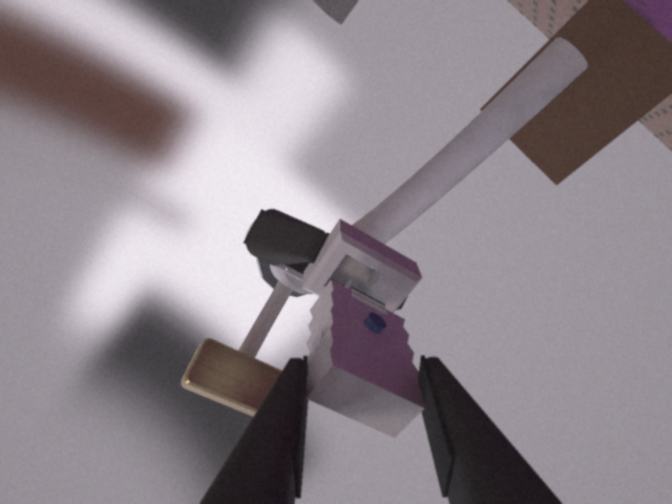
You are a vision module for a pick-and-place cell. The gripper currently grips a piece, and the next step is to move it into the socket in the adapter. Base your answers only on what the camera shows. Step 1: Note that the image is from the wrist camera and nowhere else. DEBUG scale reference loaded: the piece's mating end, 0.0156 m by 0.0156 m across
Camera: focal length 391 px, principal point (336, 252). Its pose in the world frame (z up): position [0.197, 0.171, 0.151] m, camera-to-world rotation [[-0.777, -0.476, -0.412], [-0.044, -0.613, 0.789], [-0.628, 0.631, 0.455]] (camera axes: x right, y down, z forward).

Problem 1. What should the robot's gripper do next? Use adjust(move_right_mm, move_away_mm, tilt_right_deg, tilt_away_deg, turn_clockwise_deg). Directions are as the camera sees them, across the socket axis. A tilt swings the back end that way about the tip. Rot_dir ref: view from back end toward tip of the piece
adjust(-0.6, -4.4, 0, 0, 0)
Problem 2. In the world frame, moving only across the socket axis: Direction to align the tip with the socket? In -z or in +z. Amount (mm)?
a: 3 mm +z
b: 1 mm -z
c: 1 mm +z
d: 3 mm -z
d
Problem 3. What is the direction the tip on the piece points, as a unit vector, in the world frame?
[-0.16, 0.98, 0.13]
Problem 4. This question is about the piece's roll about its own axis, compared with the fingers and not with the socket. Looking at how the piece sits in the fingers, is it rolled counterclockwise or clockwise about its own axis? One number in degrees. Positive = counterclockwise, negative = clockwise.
-32
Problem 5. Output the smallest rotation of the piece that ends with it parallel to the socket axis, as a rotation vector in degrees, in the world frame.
[0, 0, 0]
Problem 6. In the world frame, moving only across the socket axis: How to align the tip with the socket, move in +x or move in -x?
+x
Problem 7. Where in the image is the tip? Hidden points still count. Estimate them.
(356, 300)
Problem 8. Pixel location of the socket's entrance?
(353, 280)
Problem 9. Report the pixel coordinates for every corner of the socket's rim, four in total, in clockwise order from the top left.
(346, 254), (382, 274), (359, 304), (324, 286)
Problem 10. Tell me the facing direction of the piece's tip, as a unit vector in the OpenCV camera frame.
[0.00, -0.44, 0.90]
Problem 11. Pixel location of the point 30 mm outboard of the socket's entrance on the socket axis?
(356, 324)
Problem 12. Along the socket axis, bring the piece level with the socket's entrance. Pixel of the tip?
(355, 289)
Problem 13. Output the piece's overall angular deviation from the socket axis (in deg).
0
